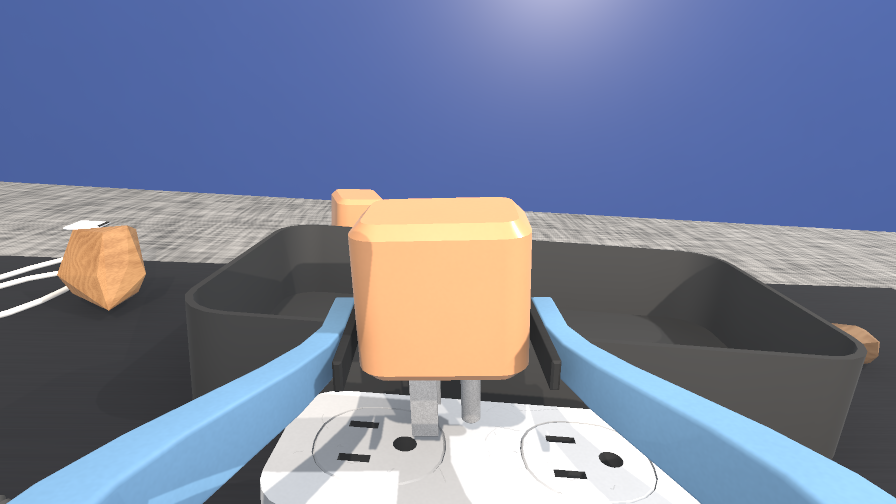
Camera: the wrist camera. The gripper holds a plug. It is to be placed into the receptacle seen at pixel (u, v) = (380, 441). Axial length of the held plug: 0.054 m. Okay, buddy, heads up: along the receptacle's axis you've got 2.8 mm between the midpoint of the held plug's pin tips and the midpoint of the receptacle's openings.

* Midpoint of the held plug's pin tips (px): (447, 418)
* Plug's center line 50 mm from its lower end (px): (441, 228)
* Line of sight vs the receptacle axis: 54°
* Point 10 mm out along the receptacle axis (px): (381, 405)
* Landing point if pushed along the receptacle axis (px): (447, 428)
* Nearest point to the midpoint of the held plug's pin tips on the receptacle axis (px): (380, 431)

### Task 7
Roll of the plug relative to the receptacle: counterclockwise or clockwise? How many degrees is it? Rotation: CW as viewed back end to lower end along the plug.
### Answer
0°

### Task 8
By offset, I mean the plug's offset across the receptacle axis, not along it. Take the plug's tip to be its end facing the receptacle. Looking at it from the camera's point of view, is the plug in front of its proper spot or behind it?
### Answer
behind

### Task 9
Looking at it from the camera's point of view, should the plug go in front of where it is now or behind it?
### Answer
front

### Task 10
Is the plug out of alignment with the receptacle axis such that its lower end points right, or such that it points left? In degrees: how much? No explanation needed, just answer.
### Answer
Right, 6°

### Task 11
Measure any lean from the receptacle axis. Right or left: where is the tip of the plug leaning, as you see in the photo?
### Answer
right

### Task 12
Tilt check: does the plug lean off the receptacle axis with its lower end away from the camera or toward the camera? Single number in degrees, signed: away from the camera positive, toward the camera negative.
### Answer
2

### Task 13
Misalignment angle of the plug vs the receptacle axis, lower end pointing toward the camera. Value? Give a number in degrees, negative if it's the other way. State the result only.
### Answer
-2
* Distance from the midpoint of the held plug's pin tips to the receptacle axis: 17 mm
